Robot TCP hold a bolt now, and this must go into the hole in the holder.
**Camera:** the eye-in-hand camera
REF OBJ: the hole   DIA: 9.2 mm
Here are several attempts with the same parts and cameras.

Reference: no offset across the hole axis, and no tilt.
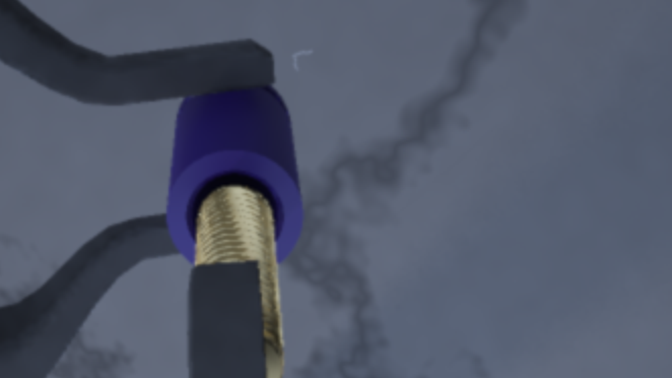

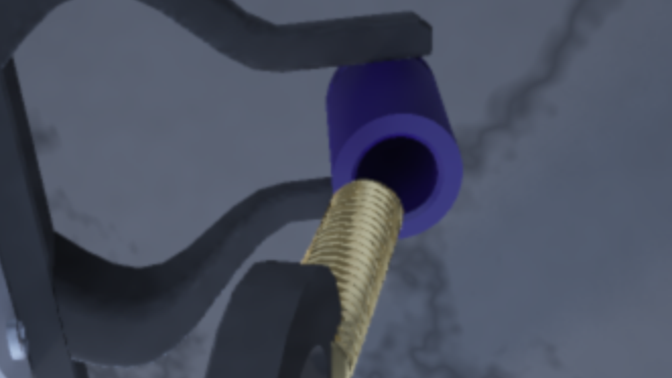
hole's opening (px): x=397, y=179
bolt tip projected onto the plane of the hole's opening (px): x=360, y=176
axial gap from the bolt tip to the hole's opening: 9.2 mm

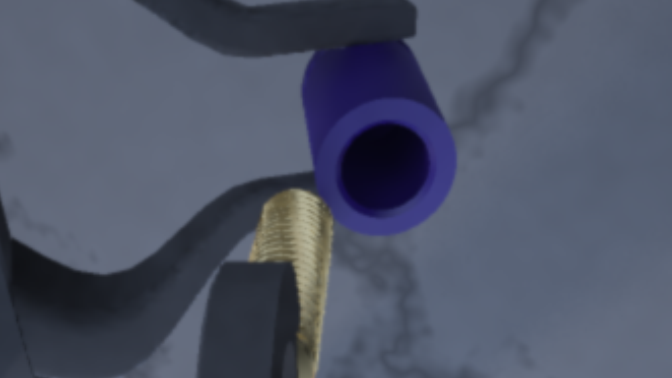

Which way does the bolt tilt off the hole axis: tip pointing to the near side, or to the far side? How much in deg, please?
far side, 3°
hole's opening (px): x=386, y=170
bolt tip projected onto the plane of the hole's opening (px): x=296, y=220
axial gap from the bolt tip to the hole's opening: 0.7 mm

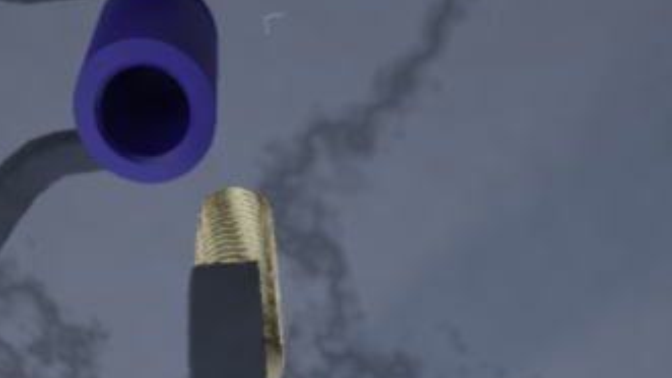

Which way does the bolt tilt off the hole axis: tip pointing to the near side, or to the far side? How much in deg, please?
0°
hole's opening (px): x=145, y=114
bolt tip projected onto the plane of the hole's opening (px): x=234, y=203
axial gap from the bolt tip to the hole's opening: 4.0 mm

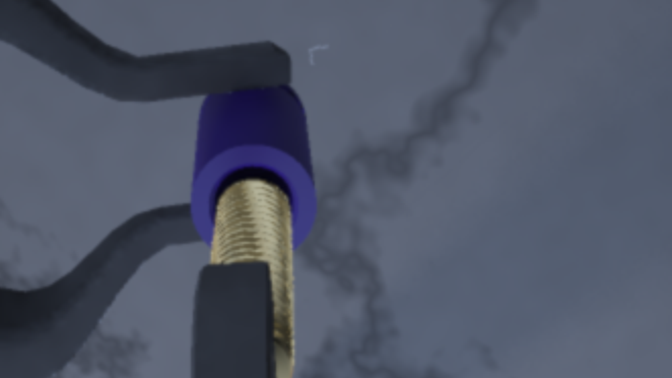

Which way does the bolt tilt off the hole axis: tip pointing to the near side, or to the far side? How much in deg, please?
near side, 1°
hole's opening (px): x=253, y=207
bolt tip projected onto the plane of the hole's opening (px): x=253, y=177
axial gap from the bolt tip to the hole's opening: 8.8 mm
